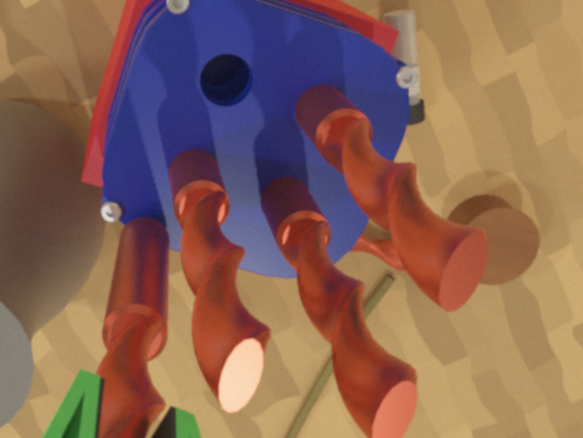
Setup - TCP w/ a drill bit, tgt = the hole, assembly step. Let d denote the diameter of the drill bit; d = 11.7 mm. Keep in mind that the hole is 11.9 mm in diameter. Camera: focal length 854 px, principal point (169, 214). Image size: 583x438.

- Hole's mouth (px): (226, 80)
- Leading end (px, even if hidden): (144, 239)
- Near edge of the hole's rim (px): (221, 54)
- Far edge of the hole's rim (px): (231, 106)
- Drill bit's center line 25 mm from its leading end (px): (140, 278)
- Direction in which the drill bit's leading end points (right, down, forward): [0.01, -0.30, 0.95]
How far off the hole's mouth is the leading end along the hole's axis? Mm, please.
Hard to tell when looking along the axis: probably 0 to 10 mm. A look from the side would help.
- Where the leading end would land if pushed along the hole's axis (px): (144, 235)
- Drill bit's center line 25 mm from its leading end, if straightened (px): (146, 285)
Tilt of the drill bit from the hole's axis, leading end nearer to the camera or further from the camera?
Further
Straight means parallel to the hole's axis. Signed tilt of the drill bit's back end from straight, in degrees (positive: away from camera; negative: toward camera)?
-4°
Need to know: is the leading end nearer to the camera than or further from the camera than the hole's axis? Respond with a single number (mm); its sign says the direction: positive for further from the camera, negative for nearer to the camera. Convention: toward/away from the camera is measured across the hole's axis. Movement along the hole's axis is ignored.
+32.5
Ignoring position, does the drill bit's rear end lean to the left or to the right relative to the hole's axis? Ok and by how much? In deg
2 degrees left
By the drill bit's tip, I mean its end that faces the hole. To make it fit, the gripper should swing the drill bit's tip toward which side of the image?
Left
